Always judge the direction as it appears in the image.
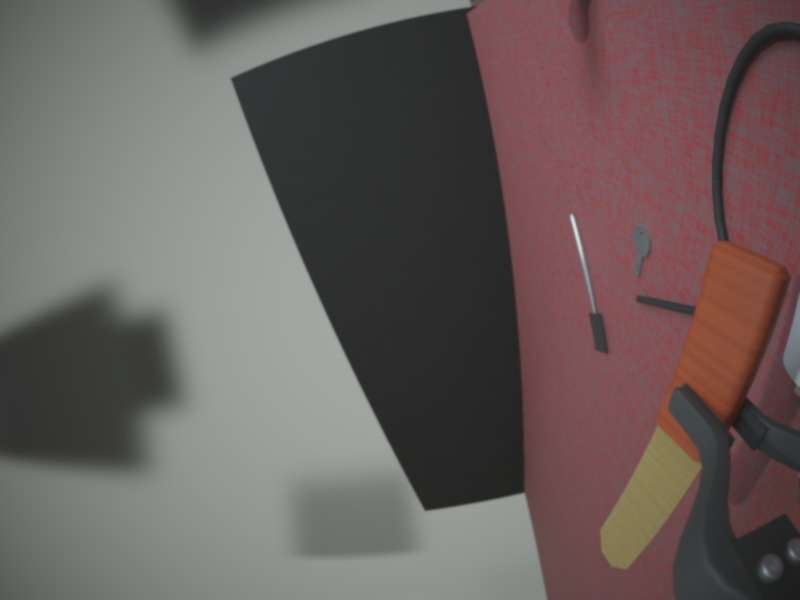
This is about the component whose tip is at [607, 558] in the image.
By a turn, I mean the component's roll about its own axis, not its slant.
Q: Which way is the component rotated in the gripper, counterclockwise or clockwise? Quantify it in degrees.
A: counterclockwise, 12°
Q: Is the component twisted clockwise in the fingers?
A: no
